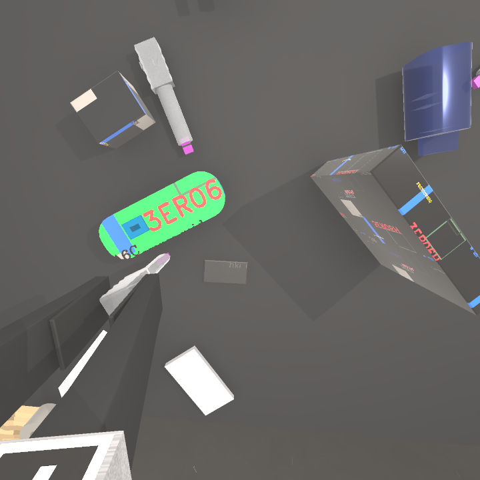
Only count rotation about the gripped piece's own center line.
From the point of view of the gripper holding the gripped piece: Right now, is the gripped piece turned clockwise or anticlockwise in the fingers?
Anticlockwise
